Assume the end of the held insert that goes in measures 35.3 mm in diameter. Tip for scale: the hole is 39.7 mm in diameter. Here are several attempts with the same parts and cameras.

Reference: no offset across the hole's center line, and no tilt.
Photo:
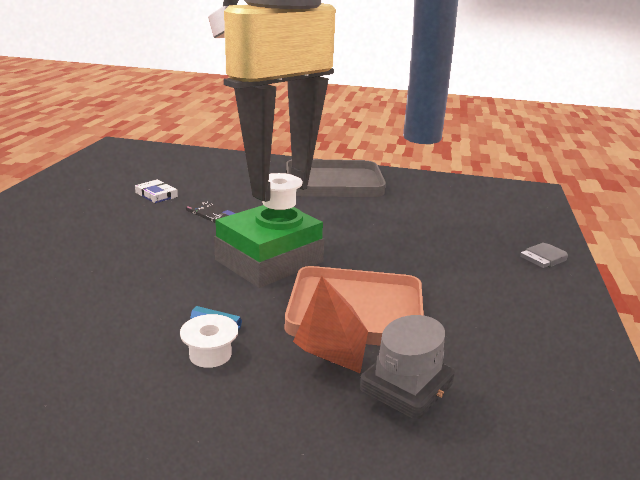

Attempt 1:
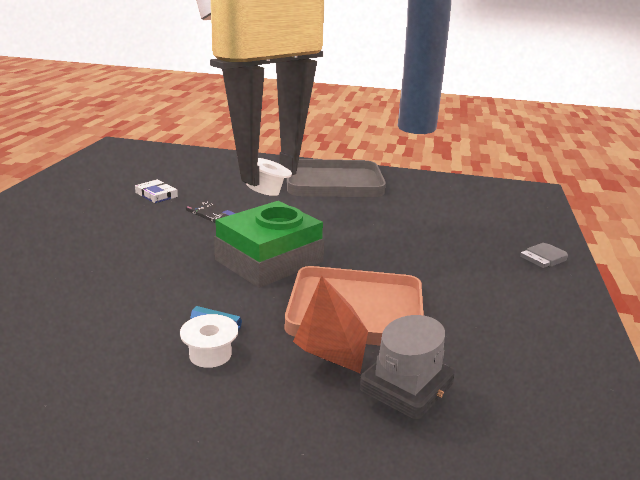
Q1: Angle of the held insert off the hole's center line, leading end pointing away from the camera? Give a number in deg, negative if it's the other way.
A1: -4

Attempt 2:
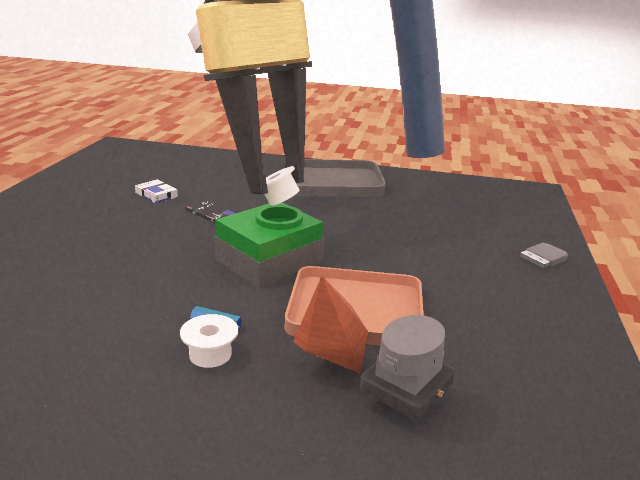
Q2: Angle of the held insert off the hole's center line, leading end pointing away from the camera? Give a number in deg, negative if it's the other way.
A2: -10

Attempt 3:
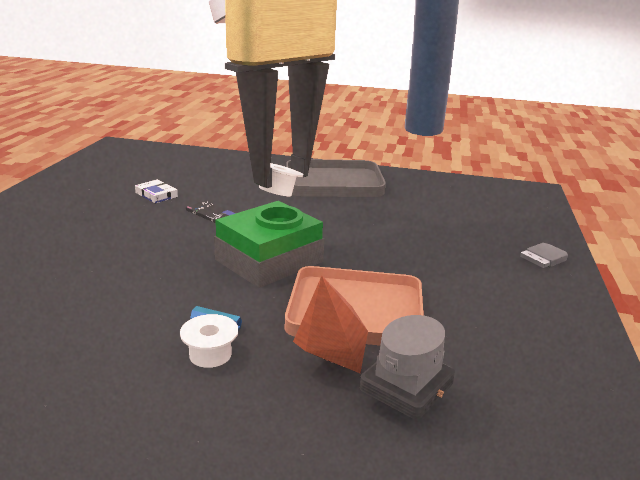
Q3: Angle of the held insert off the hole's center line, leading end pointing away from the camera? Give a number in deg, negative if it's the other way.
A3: -13

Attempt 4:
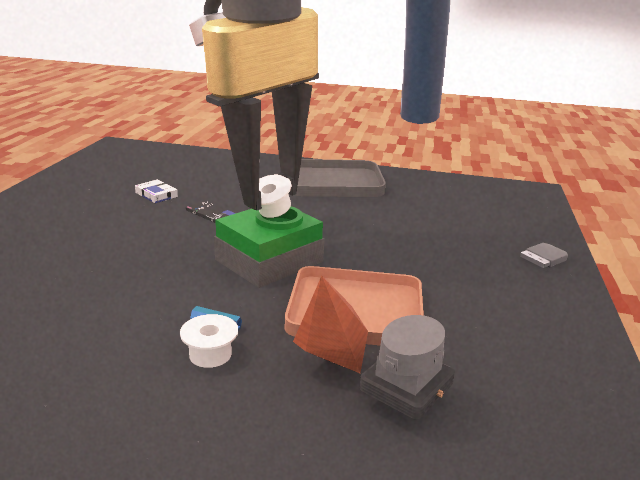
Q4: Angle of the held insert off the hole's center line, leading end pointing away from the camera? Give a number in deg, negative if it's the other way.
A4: 15
